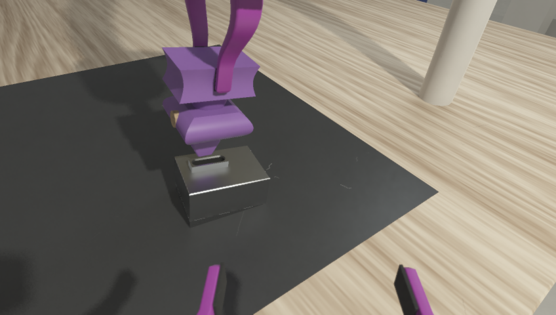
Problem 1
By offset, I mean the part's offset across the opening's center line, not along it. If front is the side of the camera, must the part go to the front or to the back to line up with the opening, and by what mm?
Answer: To the front, 3 mm.
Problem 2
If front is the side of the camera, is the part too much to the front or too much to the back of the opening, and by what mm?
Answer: Too much to the back, 3 mm.
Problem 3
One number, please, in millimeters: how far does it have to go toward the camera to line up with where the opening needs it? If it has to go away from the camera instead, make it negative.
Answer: +3 mm
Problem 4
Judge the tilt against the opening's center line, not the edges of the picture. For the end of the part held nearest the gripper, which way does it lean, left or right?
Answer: right
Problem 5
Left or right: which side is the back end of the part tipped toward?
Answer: Right
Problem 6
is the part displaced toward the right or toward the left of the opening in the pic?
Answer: toward the left
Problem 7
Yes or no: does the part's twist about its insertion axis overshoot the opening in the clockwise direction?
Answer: No
